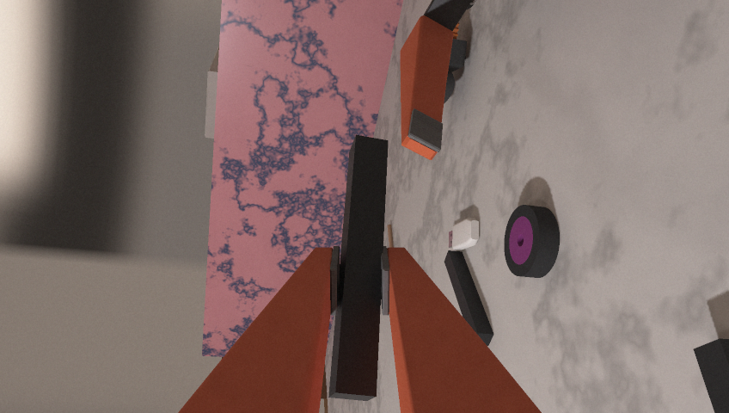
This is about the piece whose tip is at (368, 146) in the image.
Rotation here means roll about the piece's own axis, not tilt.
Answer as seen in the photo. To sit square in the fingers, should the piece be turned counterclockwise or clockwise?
Counterclockwise
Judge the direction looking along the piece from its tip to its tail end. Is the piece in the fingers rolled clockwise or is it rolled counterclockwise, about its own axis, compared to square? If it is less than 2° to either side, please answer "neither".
Counterclockwise
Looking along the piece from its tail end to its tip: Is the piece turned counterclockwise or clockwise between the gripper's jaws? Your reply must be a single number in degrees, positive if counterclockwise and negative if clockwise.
-12.4
